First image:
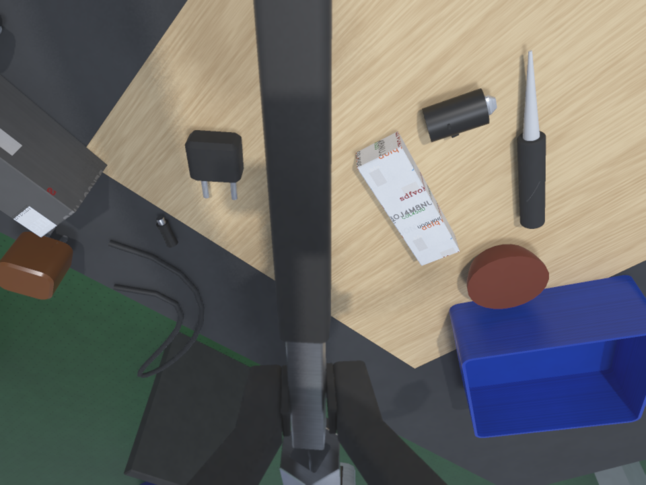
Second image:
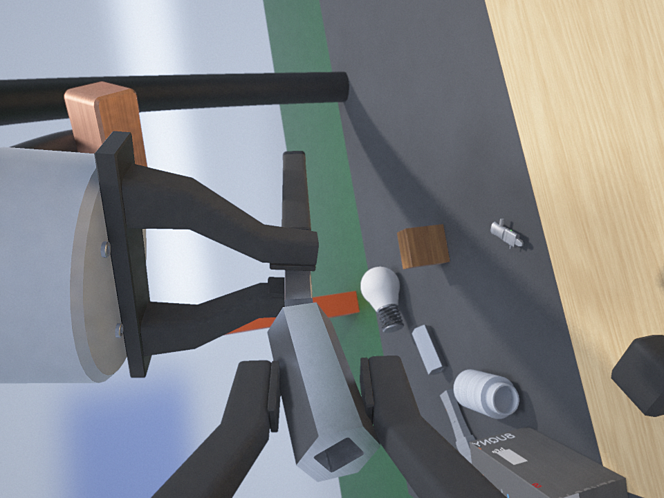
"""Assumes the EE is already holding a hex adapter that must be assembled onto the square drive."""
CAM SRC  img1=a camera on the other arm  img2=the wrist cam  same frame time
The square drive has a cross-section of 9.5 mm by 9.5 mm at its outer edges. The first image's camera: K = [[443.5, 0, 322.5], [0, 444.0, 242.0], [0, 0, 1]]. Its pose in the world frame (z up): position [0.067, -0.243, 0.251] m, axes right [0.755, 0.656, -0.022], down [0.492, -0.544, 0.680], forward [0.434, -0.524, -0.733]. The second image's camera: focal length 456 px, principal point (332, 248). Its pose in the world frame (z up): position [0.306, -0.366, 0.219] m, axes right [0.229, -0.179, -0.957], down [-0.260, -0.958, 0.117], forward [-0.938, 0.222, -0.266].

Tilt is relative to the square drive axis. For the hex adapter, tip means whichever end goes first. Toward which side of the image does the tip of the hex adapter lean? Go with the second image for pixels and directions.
Left
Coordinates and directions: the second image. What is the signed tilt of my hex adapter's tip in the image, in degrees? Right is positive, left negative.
-11°
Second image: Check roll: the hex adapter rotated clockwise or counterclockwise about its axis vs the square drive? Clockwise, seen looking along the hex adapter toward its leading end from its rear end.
counterclockwise
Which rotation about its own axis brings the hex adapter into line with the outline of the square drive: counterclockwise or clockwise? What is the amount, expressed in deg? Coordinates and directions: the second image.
27° clockwise
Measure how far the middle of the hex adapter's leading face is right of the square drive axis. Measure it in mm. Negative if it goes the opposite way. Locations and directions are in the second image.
0.0
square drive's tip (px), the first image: (309, 434)
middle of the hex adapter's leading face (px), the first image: (310, 451)
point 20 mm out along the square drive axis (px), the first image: (311, 473)
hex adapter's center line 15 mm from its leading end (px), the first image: (312, 470)
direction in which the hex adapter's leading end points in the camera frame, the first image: [-0.03, -0.75, -0.66]
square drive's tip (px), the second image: (299, 309)
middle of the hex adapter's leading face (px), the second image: (299, 326)
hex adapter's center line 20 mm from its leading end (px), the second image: (313, 372)
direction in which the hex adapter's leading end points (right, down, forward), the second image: [-0.26, -0.53, 0.81]
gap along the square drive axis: 8.2 mm
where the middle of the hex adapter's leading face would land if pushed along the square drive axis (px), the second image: (299, 309)
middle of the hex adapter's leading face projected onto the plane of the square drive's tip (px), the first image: (309, 434)
